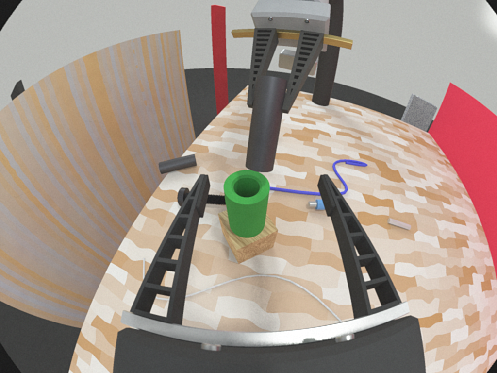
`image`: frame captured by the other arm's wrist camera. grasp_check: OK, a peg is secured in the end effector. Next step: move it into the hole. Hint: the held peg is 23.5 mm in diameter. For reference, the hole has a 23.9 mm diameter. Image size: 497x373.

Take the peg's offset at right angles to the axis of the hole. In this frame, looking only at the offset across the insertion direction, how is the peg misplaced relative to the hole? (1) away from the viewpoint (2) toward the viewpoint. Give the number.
1

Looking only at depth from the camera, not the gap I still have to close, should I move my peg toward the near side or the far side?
Toward the near side.

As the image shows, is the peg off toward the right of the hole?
Yes

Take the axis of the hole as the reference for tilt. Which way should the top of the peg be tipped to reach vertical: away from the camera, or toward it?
toward

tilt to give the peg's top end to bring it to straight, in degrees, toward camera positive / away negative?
+23°

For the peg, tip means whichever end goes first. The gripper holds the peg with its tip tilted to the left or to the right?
The tip is tilted to the left.
